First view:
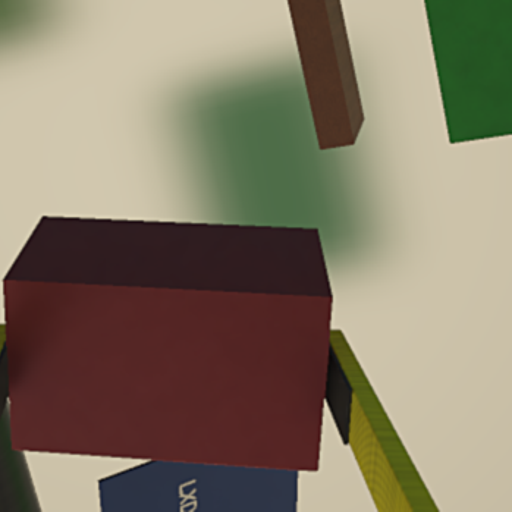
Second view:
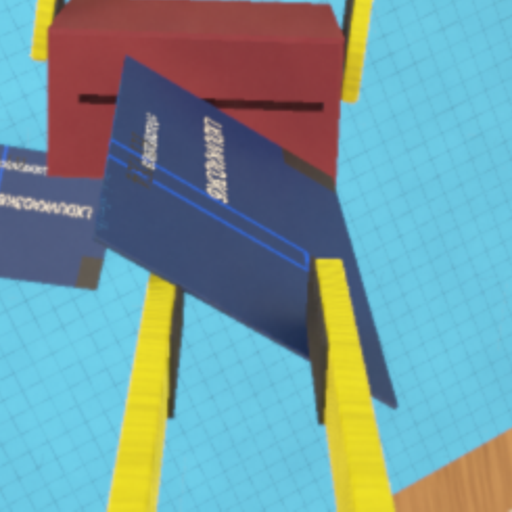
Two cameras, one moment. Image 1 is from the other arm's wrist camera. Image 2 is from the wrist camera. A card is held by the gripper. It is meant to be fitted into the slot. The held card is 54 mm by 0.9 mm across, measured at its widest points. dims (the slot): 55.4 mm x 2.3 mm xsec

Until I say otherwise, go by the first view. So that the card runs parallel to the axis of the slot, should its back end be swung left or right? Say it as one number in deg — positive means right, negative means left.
-2.6
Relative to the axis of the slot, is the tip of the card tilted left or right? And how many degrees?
Left, 2.6 degrees
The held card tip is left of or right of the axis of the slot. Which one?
Right
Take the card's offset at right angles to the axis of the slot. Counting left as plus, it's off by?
-7 mm
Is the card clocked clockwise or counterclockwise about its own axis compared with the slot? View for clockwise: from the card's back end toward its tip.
Clockwise
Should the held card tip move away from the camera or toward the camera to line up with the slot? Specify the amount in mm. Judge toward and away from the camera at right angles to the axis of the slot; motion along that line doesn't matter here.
Toward, 1 mm
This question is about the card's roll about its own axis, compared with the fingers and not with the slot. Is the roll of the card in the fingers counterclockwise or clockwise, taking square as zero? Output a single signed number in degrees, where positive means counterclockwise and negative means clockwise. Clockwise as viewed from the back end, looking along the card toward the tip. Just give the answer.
-30.9
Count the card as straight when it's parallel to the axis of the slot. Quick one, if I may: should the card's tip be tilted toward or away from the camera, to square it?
Away
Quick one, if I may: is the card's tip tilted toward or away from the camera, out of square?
Toward
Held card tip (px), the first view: [204, 441]
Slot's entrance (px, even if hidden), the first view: [175, 420]
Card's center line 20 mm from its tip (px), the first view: [205, 505]
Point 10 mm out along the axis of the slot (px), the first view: [174, 456]
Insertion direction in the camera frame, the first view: [0.01, -0.95, -0.31]
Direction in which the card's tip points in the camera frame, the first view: [-0.04, -0.93, -0.38]
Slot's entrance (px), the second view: [200, 103]
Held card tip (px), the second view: [230, 118]
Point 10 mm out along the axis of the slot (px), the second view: [198, 115]
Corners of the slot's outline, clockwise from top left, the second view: [78, 93], [323, 102], [322, 112], [78, 103]
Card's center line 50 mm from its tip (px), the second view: [239, 218]
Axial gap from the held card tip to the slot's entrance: 6 mm
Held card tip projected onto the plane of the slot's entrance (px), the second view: [230, 110]
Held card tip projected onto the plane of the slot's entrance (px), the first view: [204, 418]
